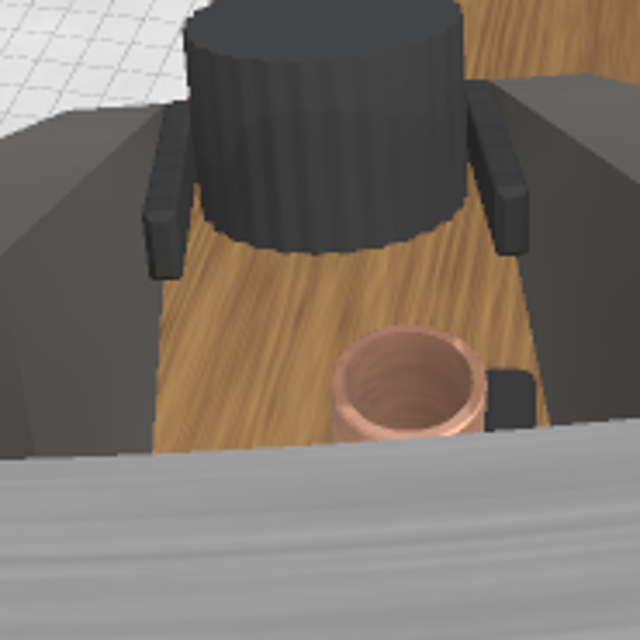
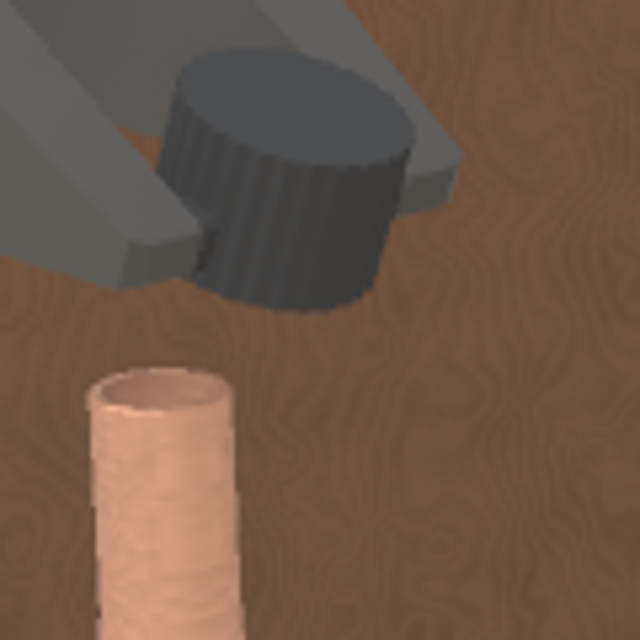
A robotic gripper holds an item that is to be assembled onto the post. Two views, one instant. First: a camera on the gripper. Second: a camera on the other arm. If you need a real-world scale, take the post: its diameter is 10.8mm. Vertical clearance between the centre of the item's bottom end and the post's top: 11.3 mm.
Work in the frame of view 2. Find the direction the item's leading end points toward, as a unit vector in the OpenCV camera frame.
[-0.28, 0.82, 0.50]
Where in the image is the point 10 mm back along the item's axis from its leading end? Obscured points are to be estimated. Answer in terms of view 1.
(324, 52)
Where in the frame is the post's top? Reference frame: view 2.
(160, 389)
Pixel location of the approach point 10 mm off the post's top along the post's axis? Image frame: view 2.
(153, 263)
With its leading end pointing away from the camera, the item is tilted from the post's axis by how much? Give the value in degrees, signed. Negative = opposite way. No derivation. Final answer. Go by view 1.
-19
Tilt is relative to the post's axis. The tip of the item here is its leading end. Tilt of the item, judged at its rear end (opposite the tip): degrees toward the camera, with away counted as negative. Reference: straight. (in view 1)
-19°
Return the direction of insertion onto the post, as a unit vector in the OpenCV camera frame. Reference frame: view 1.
[0.05, 0.78, 0.62]
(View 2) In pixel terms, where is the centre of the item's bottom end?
(260, 250)
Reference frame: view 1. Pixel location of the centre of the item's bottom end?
(334, 195)
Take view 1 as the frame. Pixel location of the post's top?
(408, 380)
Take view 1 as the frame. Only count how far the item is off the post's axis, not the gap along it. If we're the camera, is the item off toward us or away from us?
away from us
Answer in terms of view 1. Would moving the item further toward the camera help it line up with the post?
Yes
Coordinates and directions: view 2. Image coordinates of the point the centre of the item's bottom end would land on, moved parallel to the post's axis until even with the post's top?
(265, 392)
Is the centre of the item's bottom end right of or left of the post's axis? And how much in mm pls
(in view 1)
Left, 4.8 mm
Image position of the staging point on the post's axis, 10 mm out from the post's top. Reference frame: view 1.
(409, 280)
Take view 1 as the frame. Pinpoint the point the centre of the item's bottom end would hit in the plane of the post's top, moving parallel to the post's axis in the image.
(338, 309)
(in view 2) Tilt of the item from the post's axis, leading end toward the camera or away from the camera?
Away
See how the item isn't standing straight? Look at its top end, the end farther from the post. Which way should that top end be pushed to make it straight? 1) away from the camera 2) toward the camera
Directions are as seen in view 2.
1
